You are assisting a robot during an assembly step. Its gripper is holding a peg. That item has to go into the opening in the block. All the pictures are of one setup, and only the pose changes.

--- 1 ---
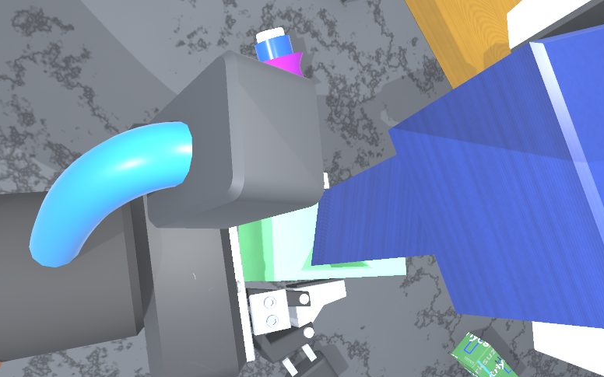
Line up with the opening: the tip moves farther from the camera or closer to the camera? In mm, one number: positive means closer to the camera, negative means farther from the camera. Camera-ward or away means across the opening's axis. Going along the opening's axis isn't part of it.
-2.3
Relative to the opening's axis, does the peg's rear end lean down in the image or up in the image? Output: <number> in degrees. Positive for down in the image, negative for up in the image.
0
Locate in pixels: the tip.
[334, 233]
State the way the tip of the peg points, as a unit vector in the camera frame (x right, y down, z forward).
[-0.34, 0.12, 0.93]

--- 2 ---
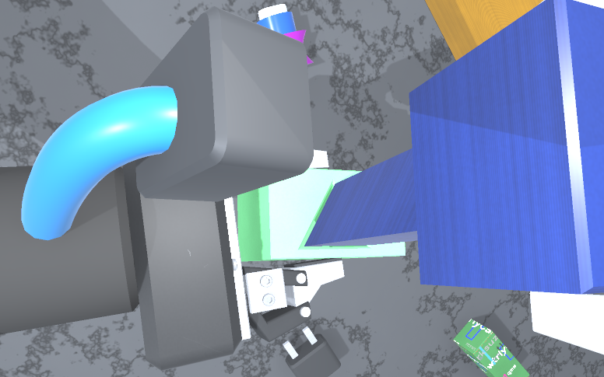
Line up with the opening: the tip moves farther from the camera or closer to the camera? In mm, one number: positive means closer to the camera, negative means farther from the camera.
0.0
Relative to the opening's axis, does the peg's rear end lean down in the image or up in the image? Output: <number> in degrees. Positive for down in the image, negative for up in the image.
0
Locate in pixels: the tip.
[337, 224]
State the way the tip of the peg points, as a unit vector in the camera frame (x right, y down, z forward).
[-0.32, 0.08, 0.94]

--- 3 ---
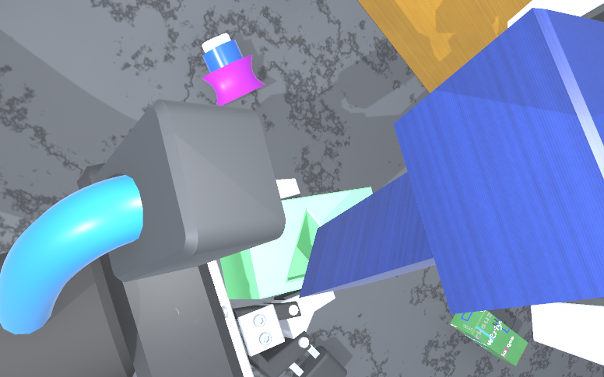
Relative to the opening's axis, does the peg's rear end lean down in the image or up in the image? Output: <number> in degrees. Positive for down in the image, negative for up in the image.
-6
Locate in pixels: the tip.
[327, 269]
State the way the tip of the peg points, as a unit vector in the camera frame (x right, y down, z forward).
[-0.38, 0.27, 0.89]

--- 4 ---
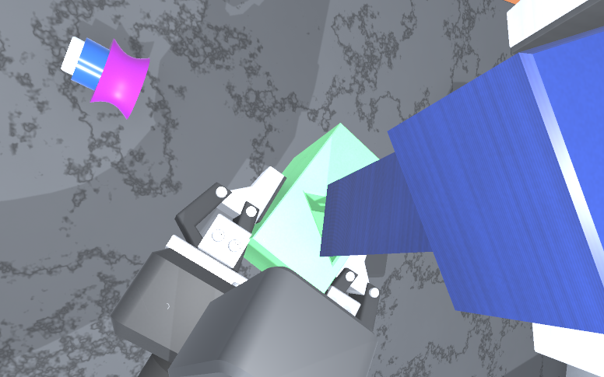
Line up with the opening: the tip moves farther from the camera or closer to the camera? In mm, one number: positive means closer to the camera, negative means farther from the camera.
1.8
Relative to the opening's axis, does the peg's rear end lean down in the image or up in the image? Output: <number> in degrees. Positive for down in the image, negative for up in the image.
-1
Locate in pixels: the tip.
[342, 223]
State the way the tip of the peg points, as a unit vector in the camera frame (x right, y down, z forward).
[-0.30, 0.08, 0.95]

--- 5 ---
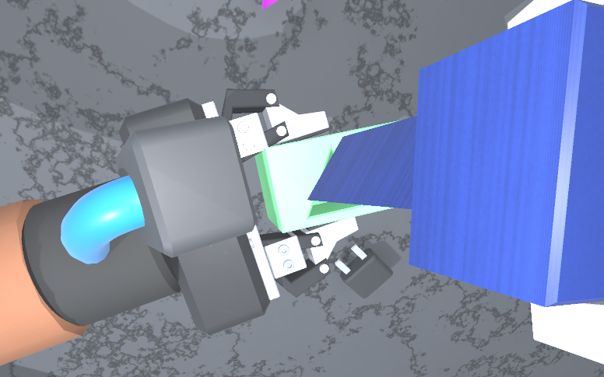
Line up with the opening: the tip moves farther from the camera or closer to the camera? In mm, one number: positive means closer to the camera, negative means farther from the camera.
-2.4
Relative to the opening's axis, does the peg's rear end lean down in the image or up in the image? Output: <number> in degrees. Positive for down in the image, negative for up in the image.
-3
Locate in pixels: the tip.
[341, 179]
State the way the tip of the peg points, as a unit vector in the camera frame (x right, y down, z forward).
[-0.30, -0.11, 0.95]

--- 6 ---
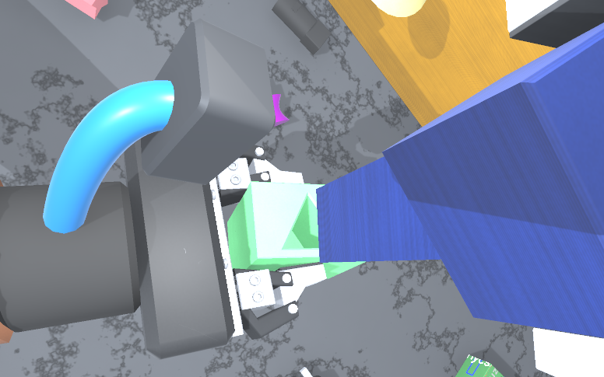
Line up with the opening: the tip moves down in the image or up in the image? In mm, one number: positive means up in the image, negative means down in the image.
6.6
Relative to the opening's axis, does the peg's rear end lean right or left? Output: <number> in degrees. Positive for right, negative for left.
1
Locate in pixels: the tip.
[337, 225]
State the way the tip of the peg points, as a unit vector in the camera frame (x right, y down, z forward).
[-0.32, 0.08, 0.94]

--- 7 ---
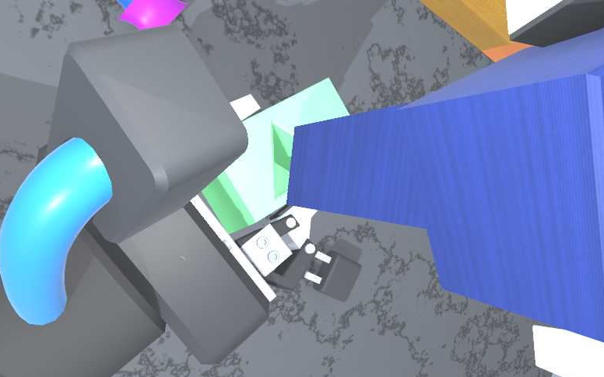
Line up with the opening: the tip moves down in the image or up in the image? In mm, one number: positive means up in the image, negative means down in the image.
5.6
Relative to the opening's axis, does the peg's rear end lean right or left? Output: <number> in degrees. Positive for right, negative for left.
9
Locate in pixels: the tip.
[309, 168]
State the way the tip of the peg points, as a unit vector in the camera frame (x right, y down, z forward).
[-0.46, -0.15, 0.88]
